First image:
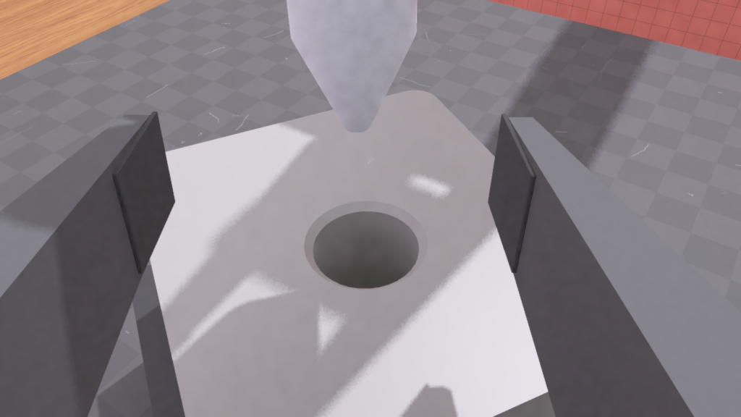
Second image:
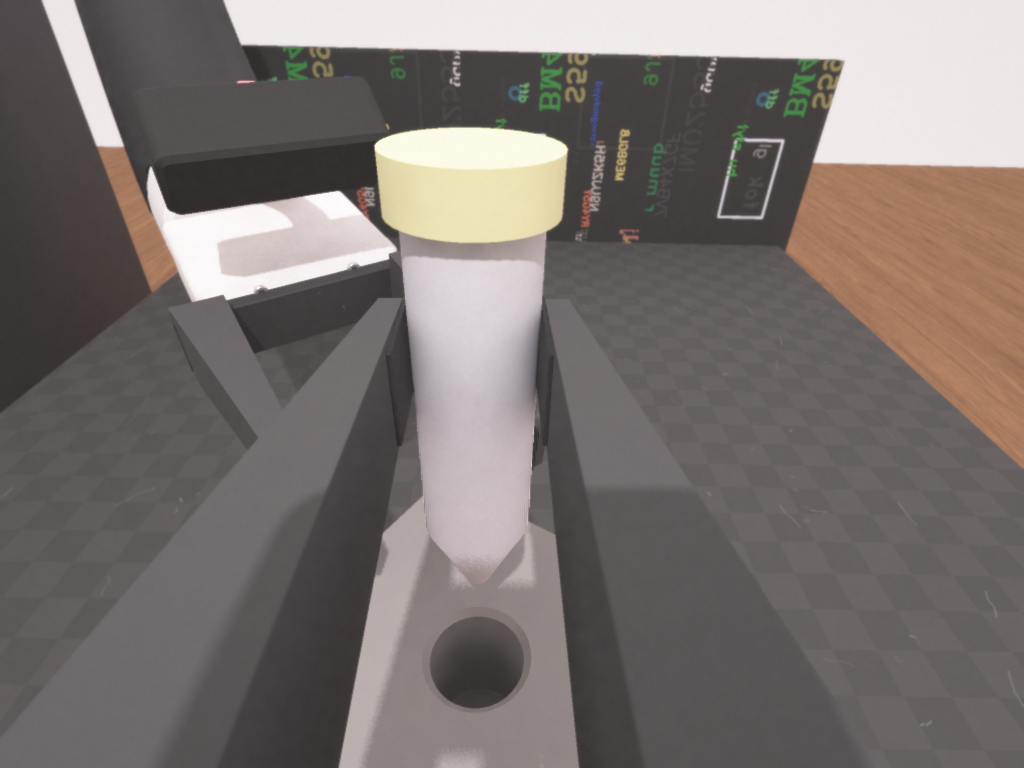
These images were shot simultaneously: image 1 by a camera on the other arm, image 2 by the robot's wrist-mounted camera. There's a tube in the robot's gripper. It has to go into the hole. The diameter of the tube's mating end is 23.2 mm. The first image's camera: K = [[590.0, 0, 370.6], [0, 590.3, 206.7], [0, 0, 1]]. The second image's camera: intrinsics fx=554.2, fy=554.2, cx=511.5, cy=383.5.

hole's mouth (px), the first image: [365, 241]
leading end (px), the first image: [357, 124]
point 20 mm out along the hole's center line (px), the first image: [363, 180]
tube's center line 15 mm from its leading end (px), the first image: [354, 59]
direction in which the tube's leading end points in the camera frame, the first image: [0.02, 0.74, 0.67]
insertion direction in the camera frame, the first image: [0.01, 0.74, 0.68]
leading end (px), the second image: [478, 573]
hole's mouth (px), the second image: [476, 655]
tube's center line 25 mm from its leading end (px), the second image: [477, 502]
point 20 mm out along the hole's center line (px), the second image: [475, 613]
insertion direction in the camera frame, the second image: [-0.02, 0.83, 0.56]
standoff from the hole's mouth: 35 mm
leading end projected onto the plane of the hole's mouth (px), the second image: [479, 652]
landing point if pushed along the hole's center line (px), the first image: [361, 242]
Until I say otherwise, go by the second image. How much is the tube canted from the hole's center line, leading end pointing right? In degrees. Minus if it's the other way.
0
